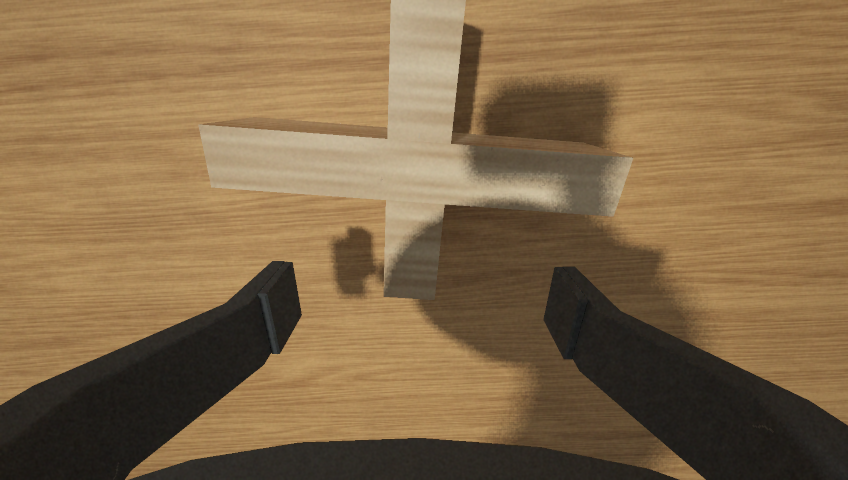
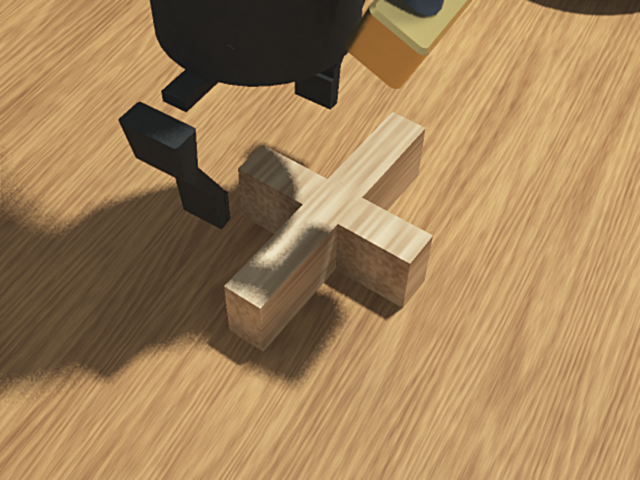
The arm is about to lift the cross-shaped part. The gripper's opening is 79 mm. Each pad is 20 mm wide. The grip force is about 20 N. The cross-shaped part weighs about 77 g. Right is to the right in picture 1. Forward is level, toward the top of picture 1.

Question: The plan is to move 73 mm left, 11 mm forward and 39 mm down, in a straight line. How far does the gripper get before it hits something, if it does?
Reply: About 38 mm

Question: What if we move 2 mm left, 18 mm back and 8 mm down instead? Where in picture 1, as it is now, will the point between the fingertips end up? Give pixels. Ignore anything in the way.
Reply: (418, 321)
